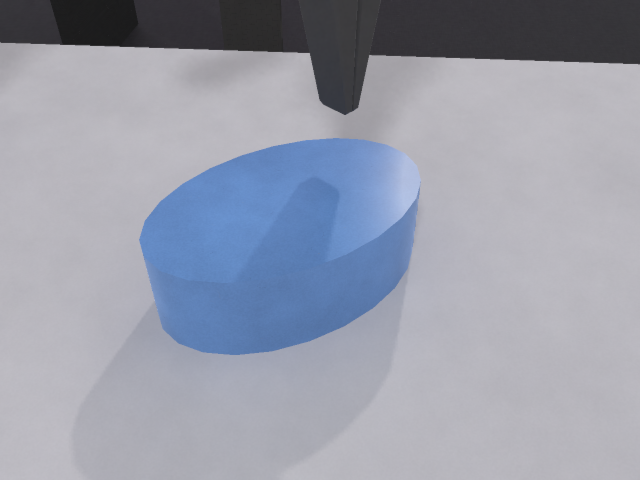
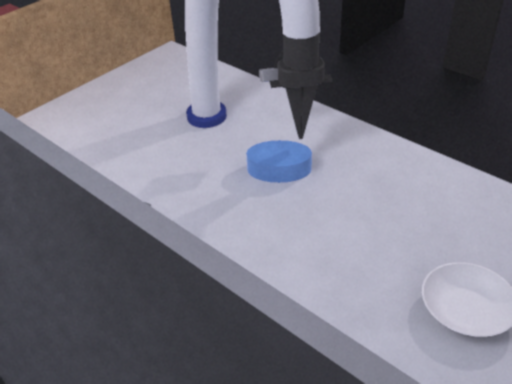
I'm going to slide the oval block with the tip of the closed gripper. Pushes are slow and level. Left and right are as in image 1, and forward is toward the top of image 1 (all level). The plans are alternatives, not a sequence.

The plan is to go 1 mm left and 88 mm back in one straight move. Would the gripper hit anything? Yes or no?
No

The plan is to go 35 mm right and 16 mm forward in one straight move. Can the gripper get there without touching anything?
Yes

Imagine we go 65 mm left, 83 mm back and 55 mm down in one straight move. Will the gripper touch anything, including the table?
Yes.

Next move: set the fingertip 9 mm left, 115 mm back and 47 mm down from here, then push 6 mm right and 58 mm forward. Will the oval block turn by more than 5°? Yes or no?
Yes

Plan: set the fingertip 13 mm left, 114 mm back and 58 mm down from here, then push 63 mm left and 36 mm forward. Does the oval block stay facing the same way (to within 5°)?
No.

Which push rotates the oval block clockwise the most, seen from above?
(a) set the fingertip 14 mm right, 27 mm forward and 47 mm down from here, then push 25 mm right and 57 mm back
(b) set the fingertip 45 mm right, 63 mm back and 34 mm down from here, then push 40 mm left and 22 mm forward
(a)
